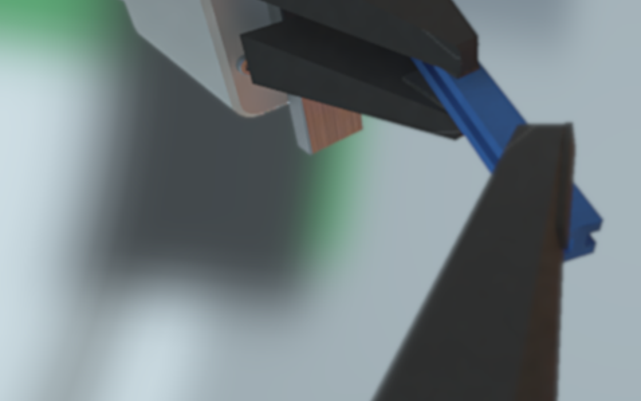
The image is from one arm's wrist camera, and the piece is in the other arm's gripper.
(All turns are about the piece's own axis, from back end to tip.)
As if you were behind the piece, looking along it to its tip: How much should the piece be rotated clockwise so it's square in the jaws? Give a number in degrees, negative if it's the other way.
4
